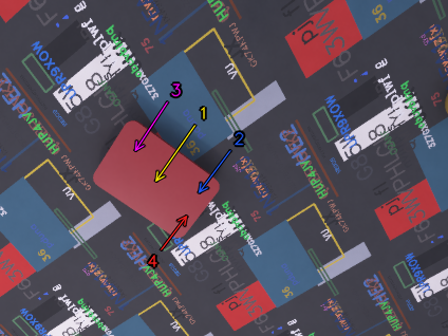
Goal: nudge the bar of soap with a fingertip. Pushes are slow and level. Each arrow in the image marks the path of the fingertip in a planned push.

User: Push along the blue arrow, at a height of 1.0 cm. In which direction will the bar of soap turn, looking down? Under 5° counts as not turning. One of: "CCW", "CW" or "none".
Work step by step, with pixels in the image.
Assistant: The push goes from (230, 150) to (199, 192).
In the image, it goes mostly down.
The center of mass is at (156, 179).
The push's line passes right of the center of mass.
Pushing down, right of the center of mass, turns it clockwise.
Answer: CW
